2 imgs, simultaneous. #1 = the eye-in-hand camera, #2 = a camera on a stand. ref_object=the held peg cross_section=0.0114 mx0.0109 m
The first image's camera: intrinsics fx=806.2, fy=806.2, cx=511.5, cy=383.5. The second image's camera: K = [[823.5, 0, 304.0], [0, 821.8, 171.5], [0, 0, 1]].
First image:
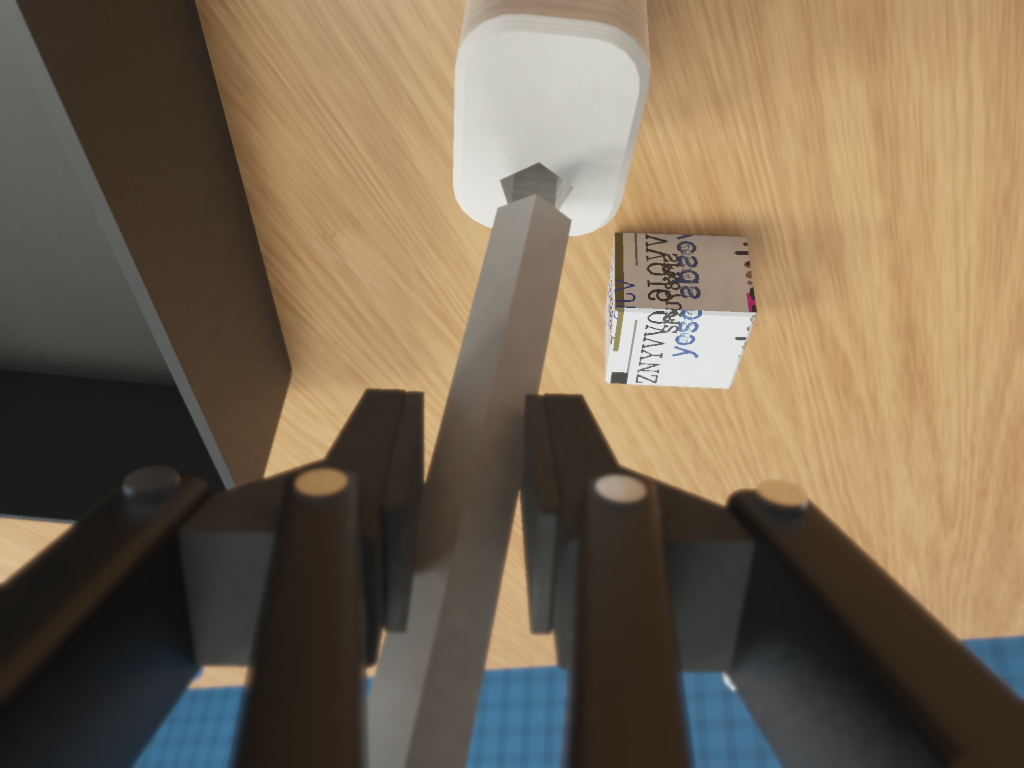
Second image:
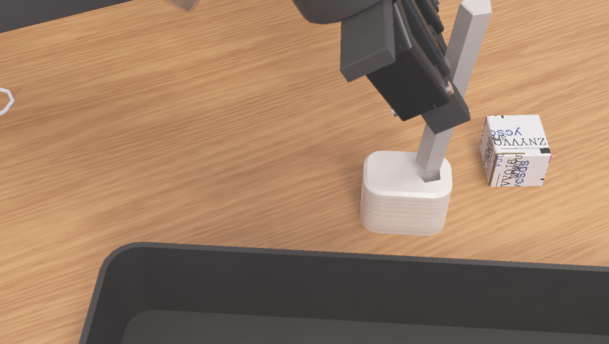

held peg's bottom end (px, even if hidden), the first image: (534, 220)
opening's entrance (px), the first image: (535, 192)
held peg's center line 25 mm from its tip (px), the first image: (504, 352)
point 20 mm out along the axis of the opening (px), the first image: (528, 286)
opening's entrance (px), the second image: (428, 173)
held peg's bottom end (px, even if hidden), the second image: (428, 161)
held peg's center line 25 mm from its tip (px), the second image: (439, 125)
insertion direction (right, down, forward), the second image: [-0.01, 0.68, 0.73]
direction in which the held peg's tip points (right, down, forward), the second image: [-0.06, 0.59, 0.80]
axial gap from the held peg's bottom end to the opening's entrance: 7.1 mm
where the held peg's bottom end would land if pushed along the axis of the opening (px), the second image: (426, 172)
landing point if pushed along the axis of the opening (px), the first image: (536, 188)
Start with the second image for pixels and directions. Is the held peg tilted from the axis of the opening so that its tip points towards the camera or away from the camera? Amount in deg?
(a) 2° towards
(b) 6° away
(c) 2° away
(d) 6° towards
b
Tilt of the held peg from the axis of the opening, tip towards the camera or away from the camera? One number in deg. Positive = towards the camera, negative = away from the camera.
-6
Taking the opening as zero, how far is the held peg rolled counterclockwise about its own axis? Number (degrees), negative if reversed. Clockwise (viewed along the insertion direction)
1
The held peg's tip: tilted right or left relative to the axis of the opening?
left
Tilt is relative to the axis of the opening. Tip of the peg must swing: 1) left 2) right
2
